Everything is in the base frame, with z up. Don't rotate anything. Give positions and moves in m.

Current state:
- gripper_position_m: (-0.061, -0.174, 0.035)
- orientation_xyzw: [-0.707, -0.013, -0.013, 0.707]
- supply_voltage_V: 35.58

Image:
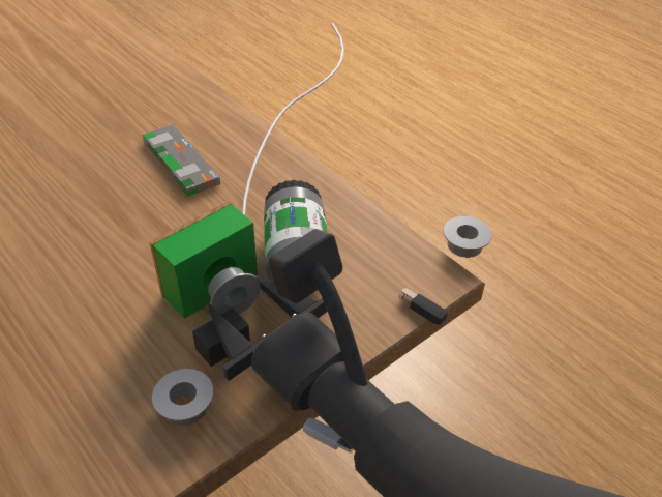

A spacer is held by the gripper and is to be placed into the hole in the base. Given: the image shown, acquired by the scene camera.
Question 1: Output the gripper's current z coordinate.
0.035 m
